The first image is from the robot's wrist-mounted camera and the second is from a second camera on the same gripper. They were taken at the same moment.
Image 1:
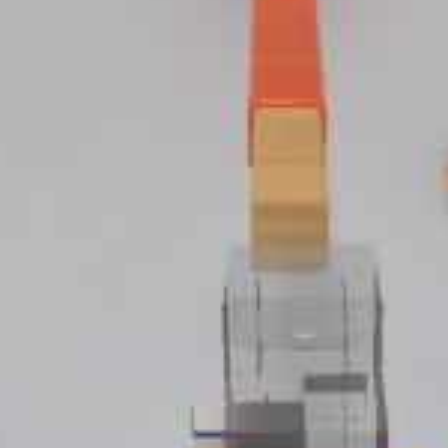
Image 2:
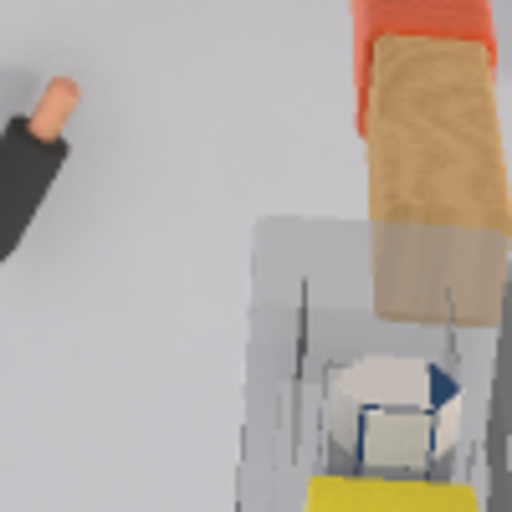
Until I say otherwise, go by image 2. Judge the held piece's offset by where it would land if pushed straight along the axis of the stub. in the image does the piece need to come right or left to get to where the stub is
right

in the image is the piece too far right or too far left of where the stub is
too far left
